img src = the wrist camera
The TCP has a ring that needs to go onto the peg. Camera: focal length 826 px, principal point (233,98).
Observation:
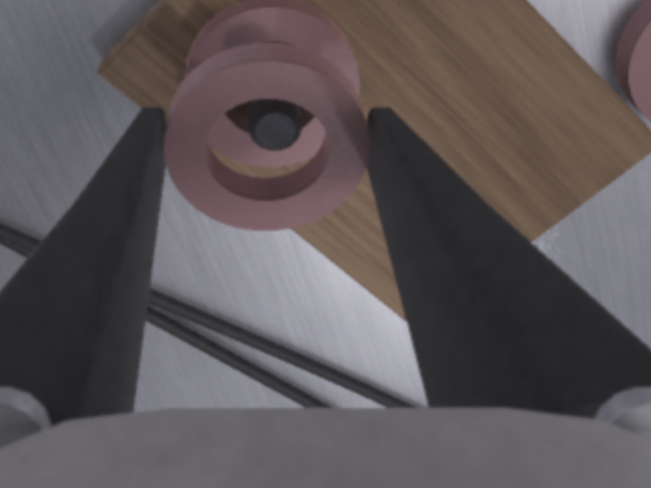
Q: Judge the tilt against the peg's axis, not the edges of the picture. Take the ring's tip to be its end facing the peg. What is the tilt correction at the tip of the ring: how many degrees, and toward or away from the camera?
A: 5° away from the camera

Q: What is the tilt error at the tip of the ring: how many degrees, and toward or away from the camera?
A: 5° toward the camera

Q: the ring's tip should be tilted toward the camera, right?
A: no

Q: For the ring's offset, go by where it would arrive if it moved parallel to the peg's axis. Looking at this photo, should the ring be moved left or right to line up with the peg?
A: It should be moved right.

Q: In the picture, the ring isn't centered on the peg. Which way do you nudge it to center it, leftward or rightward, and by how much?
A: Rightward, 1.4 mm

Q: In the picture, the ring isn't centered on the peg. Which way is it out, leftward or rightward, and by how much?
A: Leftward, 1.4 mm

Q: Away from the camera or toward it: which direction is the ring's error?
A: Toward the camera.

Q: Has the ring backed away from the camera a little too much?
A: No

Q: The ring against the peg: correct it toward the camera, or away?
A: away
